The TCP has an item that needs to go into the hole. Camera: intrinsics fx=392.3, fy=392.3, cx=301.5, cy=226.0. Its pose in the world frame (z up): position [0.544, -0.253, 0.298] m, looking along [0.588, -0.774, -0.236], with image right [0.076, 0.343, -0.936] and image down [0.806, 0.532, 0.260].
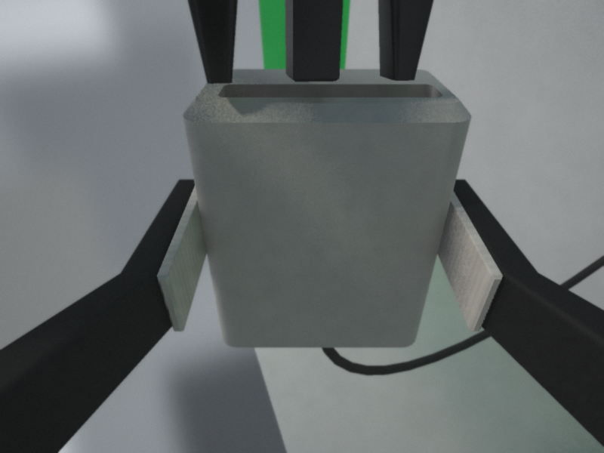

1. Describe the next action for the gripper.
Tilt the item's rear end 7 degrees nearer to the camera, pivoting on its leading end. Twist it 11 degrees clockwise, as seen from its rear end. Shift the item 3.2 mm to the right and 3.8 mm further from the camera. Then slide it straight in.
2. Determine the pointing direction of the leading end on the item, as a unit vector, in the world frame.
[0.98, 0.12, 0.13]
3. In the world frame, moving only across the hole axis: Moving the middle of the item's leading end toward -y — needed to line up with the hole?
Yes
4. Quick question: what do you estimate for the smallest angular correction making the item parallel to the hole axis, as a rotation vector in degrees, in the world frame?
[1, 3, -7]
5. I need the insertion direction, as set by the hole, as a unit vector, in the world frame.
[1.00, 0.00, 0.08]
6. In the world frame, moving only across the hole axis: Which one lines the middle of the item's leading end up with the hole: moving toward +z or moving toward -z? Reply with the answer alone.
-z
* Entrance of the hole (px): (329, 90)
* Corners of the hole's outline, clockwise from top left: (224, 84), (431, 84), (445, 97), (216, 97)
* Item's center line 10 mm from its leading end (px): (312, 10)
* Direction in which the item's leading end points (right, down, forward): [-0.01, 0.89, 0.46]
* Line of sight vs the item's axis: 83 degrees
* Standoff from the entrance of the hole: 2.9 mm
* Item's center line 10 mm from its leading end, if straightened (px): (312, 11)
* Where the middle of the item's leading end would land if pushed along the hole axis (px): (311, 96)
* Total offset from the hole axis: 5.0 mm
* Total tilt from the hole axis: 7 degrees
